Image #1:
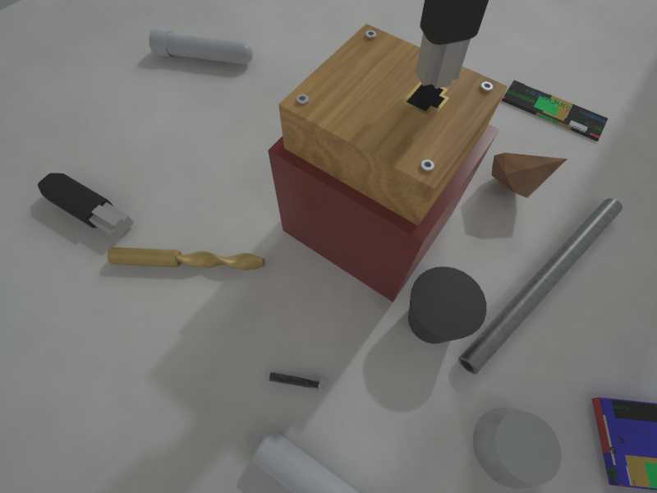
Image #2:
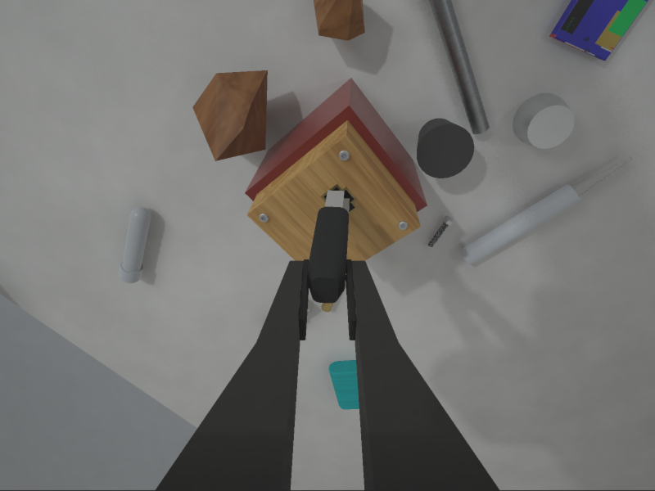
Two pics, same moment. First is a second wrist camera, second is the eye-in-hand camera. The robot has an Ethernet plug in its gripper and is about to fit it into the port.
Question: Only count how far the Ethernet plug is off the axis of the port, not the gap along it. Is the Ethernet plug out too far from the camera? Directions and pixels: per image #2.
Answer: No
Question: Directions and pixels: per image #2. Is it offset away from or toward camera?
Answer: Toward
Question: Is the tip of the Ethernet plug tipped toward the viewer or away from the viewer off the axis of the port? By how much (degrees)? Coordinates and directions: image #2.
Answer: 2.4° toward
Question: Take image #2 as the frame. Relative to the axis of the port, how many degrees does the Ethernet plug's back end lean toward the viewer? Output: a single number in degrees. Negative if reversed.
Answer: -2.4
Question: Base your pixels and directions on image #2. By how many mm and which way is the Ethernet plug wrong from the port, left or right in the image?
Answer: 1 mm left
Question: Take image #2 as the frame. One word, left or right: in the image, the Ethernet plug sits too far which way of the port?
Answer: left
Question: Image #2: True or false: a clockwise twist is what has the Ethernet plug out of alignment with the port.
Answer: True
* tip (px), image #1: (436, 76)
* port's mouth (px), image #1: (425, 95)
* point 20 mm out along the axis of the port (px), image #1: (442, 38)
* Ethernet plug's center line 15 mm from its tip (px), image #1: (448, 30)
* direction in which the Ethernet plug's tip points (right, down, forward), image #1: [0.03, 0.46, 0.89]
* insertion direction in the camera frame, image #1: [-0.01, 0.46, 0.89]
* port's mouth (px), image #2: (339, 202)
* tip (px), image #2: (335, 203)
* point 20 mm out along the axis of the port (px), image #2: (337, 226)
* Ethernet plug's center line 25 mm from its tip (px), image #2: (331, 238)
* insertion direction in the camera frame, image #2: [0.07, -0.56, 0.83]
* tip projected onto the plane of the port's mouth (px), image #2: (336, 196)
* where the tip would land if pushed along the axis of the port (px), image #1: (431, 91)
